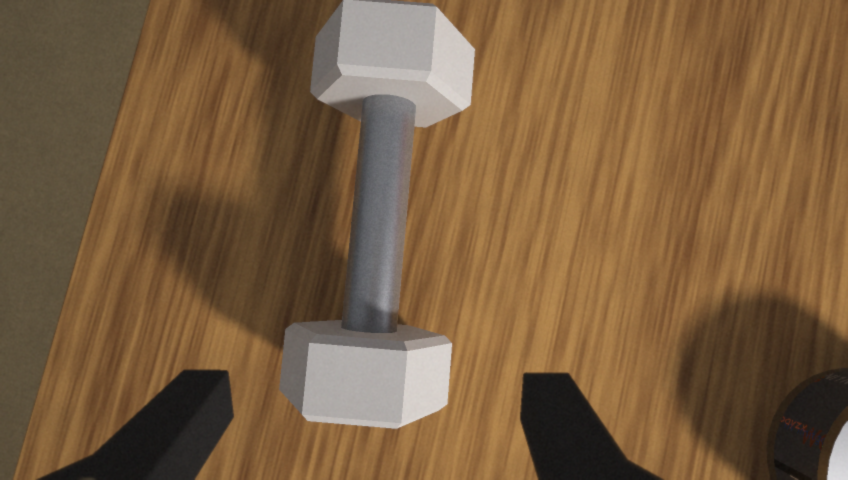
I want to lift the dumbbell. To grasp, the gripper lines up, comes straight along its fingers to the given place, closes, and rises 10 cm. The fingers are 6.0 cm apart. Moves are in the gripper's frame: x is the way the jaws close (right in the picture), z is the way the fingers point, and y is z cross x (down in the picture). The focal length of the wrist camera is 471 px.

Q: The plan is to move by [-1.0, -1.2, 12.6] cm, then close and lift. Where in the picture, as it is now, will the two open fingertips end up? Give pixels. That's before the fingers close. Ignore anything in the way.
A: [317, 209] and [447, 210]

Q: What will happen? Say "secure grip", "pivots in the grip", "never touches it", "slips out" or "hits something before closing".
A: secure grip

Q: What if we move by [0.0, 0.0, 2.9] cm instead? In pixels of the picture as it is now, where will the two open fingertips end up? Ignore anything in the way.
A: [274, 333] and [500, 334]

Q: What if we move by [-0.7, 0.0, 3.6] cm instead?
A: [256, 319] and [469, 320]

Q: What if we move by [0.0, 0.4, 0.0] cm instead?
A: [233, 413] and [519, 415]

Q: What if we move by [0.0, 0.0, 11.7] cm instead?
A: [336, 240] and [470, 241]

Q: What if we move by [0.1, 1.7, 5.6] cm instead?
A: [307, 340] and [488, 342]
